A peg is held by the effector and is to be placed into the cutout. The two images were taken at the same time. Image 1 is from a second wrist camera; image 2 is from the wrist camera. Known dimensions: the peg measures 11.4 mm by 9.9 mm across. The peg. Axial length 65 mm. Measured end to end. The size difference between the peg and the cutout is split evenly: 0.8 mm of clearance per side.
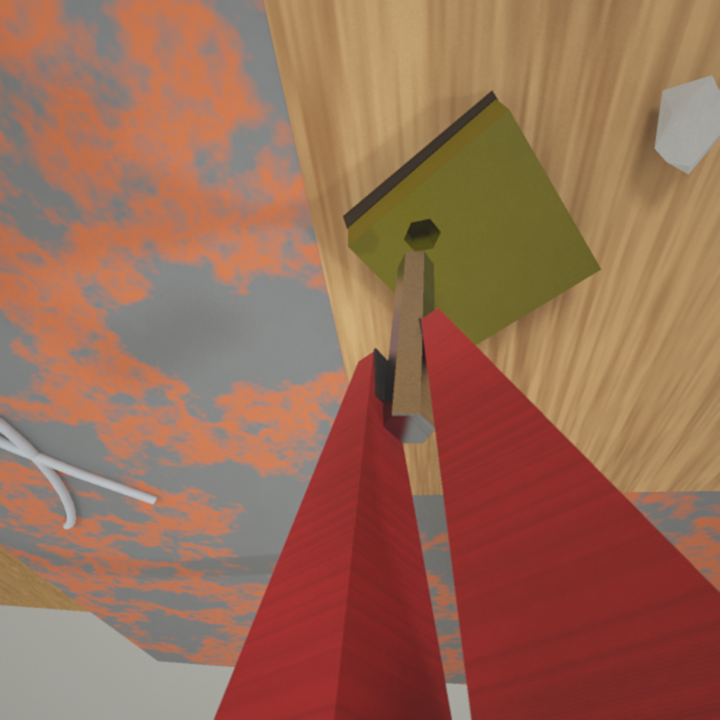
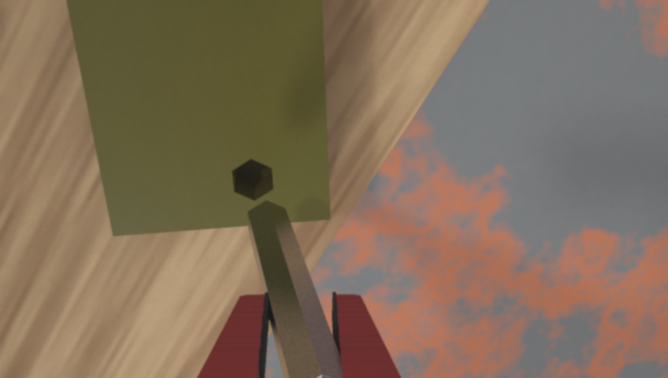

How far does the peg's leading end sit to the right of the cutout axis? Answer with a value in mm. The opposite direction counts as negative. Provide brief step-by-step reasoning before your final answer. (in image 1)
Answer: Tip at [415, 265], cutout at [422, 235]
Gap along the axis ≈ 20.5 mm
Pushed straight in, it lands at [409, 236]
Its miss has a component of 12.9 px to the left
Scale that way ≈ 2.88 px/mm
Offset = 12.9 / 2.88 = 4.5 mm
Answer: -4.5
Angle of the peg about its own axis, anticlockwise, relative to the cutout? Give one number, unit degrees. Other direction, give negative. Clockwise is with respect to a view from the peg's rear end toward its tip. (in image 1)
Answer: -3
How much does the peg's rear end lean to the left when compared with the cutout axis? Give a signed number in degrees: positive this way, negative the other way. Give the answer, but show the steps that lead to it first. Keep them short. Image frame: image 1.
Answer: Tip at [415, 265]
50 mm back along its center line: [410, 378]
If it were straight, that would be at [441, 373]
The difference has a component of 31.3 px to the left
At about 4.34 px/mm, that's 31.3 / 4.34 = 7.2 mm
Its rear end leans asin(7.2 / 50) = 8° that way, so its tip points to the right
Answer: 8
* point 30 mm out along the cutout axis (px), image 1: [435, 280]
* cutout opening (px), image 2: [252, 180]
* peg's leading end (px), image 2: [266, 219]
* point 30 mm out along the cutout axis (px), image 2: [251, 225]
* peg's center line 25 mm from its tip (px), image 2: [282, 271]
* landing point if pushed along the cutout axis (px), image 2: [266, 188]
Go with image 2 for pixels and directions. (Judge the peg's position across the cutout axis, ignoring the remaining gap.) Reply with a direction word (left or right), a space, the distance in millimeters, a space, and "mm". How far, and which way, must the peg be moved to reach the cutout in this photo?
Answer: left 3.8 mm
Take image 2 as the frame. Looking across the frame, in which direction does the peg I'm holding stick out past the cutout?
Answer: To the right.
